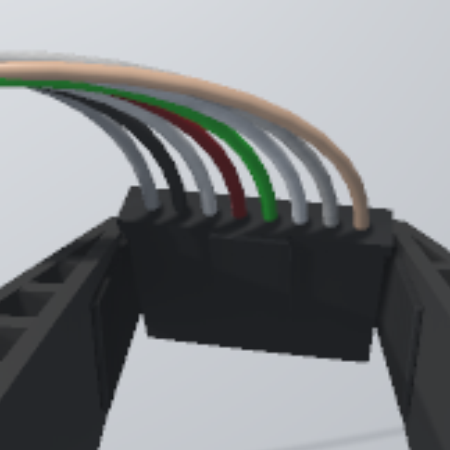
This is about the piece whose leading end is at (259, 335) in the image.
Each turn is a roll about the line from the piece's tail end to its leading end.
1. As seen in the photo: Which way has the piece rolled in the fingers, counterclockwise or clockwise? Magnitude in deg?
clockwise, 9°
